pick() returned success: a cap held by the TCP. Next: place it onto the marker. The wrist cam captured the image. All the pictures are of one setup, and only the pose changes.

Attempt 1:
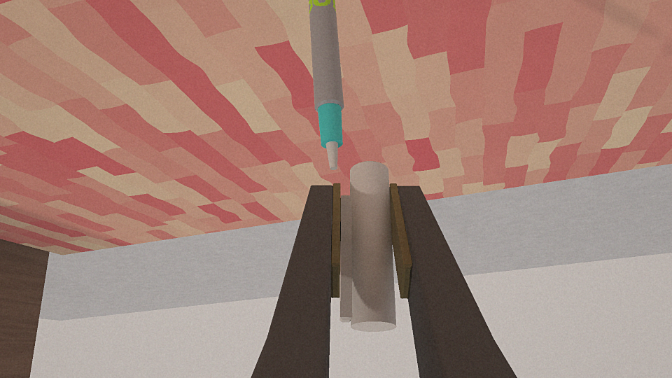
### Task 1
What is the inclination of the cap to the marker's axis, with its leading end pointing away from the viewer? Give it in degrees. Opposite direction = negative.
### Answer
7.8
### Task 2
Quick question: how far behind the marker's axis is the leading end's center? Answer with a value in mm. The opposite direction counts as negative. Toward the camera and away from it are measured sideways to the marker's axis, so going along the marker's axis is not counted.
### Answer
1
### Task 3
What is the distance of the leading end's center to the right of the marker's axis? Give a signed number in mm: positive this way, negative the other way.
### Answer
9
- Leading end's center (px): (369, 170)

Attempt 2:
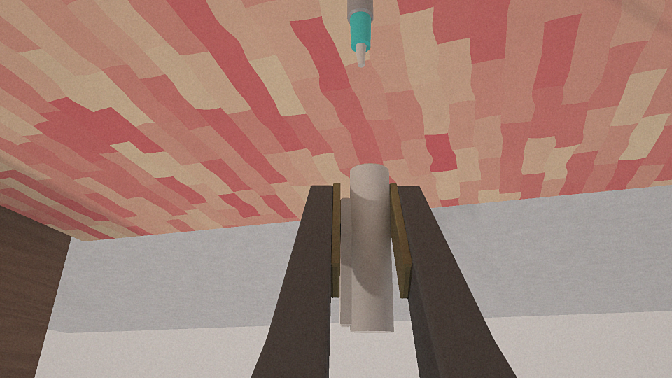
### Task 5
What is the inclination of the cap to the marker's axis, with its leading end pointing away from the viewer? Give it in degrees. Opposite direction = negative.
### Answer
-5.7
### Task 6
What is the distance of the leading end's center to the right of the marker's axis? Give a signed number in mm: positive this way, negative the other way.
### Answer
2
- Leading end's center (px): (369, 170)

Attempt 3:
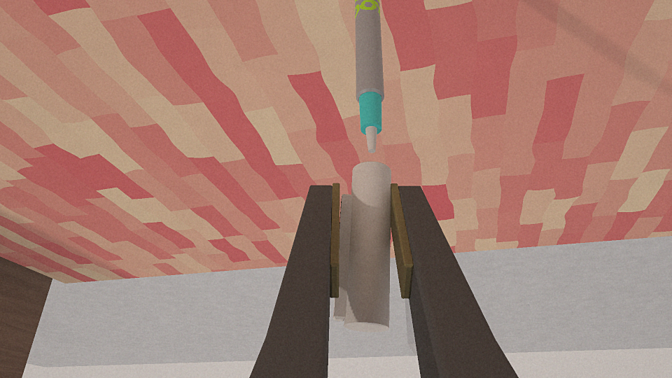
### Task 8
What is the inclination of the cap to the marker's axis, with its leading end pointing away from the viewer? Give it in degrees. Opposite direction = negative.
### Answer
-1.1
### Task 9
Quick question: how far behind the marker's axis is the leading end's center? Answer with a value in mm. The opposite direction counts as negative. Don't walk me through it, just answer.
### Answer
0
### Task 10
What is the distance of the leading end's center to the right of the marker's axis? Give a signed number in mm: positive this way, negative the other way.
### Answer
0
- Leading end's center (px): (371, 170)

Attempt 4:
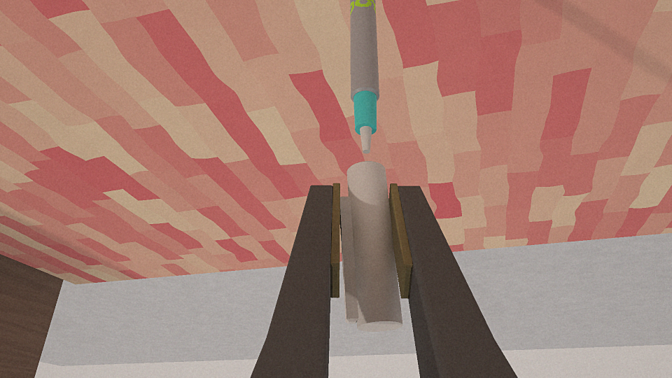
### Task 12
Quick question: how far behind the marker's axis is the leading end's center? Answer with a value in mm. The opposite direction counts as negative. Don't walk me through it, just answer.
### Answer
2
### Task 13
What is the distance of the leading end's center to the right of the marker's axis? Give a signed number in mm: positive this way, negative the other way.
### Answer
0
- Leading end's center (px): (366, 170)

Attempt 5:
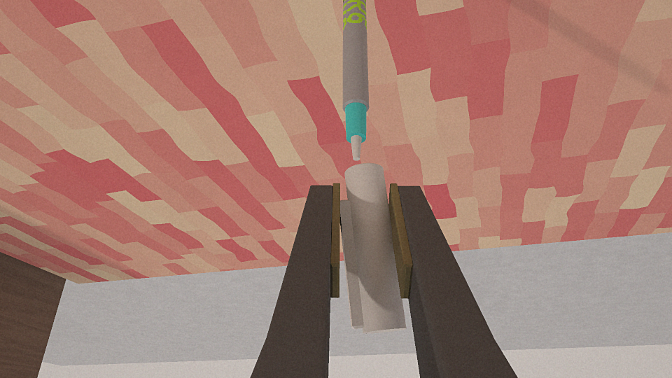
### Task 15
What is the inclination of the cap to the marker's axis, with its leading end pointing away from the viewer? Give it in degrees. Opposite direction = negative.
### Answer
-8.5
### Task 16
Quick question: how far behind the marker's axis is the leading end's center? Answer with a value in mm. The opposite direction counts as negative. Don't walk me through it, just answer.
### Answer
-8
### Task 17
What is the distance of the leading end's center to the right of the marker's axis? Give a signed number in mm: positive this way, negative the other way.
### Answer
2
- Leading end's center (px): (363, 170)

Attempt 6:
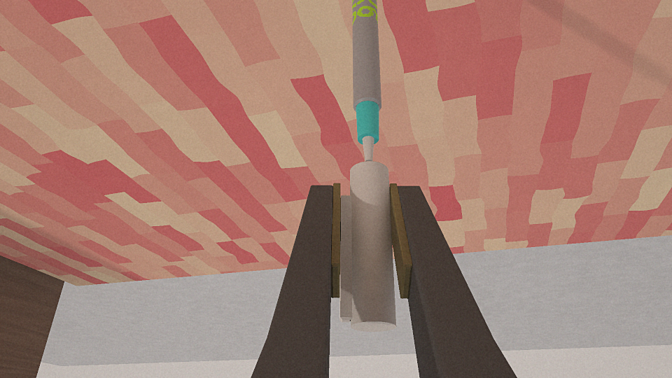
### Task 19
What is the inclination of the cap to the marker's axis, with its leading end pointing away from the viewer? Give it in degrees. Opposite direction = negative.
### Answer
0.0
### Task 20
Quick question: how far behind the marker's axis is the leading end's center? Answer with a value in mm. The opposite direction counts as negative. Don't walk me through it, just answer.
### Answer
0
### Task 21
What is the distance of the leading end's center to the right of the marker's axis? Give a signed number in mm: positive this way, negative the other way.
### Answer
0
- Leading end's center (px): (369, 170)

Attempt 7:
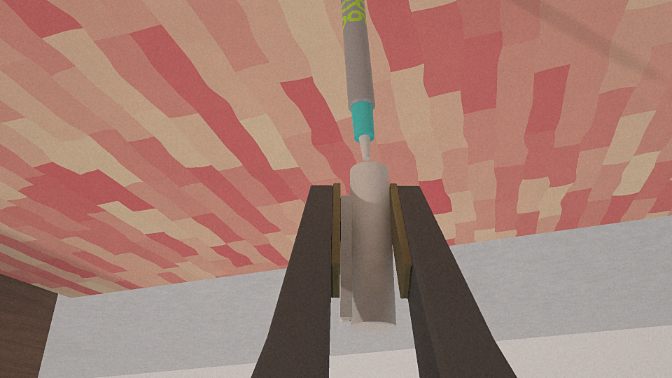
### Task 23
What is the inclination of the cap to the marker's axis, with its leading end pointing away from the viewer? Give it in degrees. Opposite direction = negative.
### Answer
0.3
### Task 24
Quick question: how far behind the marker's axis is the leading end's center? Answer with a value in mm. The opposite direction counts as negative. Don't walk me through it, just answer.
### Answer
-5
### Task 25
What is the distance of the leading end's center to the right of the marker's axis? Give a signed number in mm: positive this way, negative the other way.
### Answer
0
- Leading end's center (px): (369, 170)

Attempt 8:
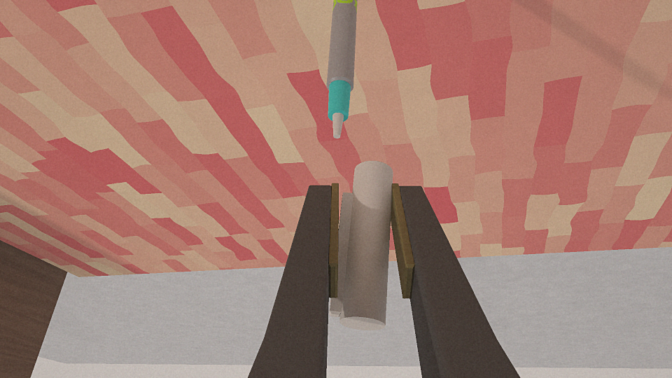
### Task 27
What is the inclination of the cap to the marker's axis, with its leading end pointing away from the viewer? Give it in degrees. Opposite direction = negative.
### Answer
1.4
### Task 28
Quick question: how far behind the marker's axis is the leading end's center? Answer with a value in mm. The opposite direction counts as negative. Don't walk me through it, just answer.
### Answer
-1
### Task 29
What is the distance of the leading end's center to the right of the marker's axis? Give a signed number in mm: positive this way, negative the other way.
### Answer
10
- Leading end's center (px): (373, 170)
